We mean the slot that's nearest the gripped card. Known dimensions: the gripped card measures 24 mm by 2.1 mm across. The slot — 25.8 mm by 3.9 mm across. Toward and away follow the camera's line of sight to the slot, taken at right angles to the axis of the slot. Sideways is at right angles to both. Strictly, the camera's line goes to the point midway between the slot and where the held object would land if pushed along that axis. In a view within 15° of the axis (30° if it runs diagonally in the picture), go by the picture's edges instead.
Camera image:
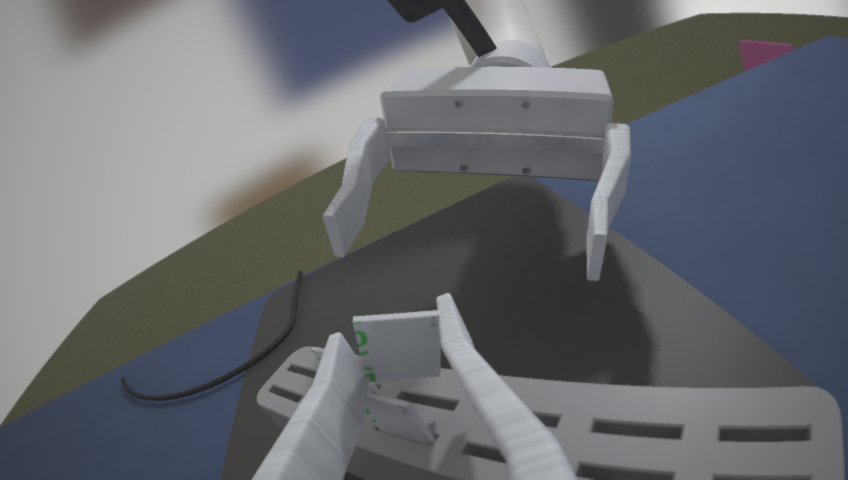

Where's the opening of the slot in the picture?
(425, 399)
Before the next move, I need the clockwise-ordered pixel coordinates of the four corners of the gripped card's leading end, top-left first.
(366, 377), (439, 371), (440, 376), (367, 382)
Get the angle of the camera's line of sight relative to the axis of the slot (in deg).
47°
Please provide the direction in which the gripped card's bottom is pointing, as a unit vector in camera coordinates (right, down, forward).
[0.02, 0.76, 0.65]
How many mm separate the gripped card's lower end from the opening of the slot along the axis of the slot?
14.9 mm
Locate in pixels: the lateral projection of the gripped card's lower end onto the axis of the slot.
(407, 372)
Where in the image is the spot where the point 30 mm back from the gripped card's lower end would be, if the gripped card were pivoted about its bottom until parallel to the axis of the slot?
(359, 310)
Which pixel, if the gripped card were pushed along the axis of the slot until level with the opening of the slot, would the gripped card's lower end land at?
(421, 404)
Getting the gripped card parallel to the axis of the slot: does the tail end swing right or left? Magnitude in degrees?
left, 14°
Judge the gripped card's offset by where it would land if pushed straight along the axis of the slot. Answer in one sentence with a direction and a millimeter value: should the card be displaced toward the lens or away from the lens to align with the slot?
It should be displaced 1.1 mm away from the lens.
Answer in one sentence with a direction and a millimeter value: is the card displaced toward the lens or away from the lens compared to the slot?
It is displaced 1.1 mm toward the lens.
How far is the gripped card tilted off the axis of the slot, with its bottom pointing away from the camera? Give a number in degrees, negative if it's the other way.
22
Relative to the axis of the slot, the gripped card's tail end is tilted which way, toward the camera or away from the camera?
toward
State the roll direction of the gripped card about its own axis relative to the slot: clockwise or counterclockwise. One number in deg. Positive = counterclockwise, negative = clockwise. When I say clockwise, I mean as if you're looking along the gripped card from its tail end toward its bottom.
34
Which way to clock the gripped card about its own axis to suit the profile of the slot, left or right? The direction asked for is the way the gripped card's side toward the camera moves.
left
